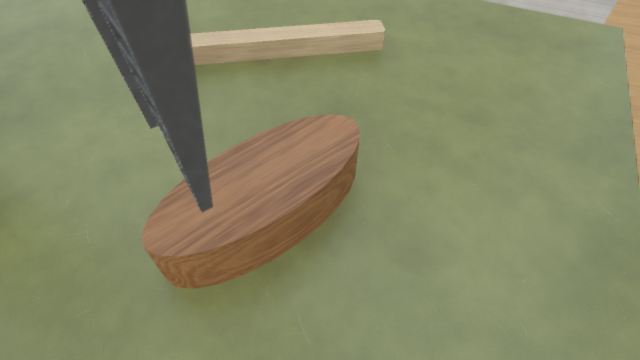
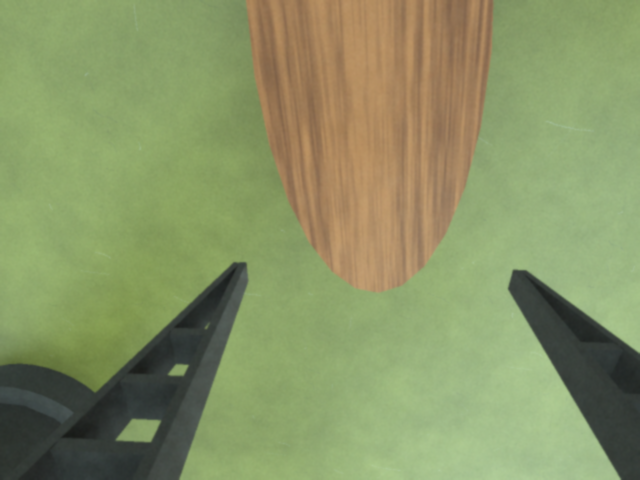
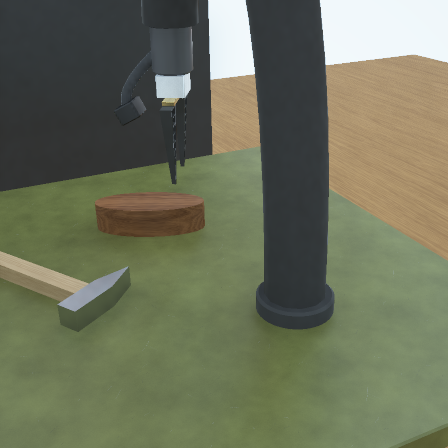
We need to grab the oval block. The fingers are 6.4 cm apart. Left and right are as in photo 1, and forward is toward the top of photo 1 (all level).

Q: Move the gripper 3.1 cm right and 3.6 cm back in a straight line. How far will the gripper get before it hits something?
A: All the way
